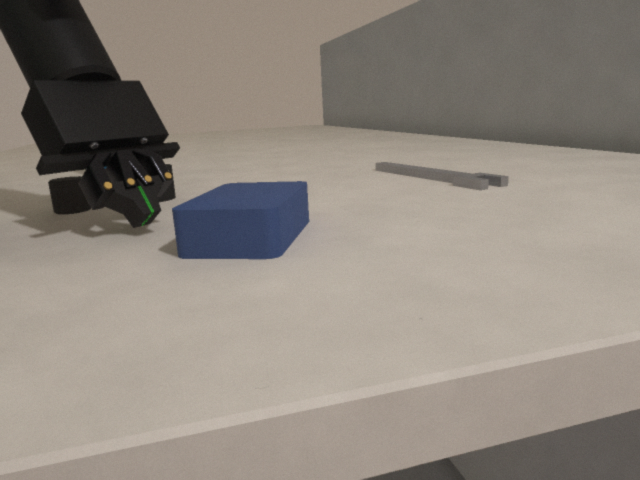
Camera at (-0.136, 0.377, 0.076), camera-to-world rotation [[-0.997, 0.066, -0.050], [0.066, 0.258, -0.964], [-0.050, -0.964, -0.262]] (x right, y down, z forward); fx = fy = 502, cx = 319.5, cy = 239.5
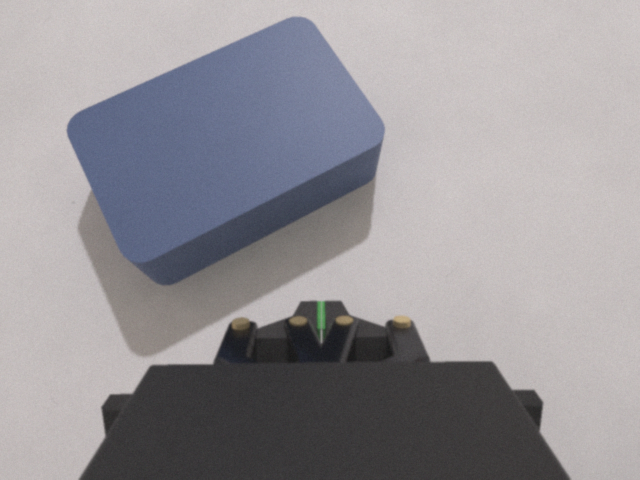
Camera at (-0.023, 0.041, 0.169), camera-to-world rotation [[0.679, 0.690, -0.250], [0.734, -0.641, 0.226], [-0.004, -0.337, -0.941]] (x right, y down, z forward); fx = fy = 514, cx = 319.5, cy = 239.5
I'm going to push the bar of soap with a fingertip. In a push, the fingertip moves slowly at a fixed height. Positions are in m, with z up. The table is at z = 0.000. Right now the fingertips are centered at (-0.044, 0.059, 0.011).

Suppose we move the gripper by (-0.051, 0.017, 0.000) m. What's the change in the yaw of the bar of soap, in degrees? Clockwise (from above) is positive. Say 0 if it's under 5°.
0

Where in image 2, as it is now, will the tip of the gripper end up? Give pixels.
(255, 184)

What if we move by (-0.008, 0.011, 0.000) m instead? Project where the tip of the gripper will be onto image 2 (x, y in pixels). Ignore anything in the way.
(330, 286)

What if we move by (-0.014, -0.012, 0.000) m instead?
(263, 321)
